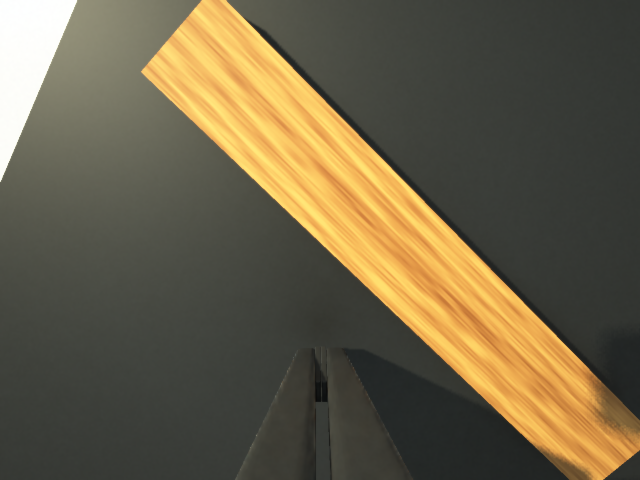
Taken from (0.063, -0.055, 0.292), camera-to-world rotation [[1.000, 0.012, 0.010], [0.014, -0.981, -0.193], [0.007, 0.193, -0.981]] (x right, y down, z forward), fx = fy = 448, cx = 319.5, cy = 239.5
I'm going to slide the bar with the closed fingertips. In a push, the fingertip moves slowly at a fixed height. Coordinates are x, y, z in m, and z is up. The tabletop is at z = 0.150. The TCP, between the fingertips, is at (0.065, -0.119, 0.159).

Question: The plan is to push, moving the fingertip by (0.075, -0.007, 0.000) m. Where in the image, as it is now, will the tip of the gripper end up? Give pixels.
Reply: (552, 378)

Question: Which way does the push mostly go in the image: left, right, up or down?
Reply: right

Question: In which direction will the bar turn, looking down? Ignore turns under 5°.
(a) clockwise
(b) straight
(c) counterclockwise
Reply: c

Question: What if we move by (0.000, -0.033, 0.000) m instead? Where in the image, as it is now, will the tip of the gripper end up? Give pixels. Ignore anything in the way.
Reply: (319, 447)

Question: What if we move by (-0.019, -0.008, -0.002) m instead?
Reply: (263, 376)
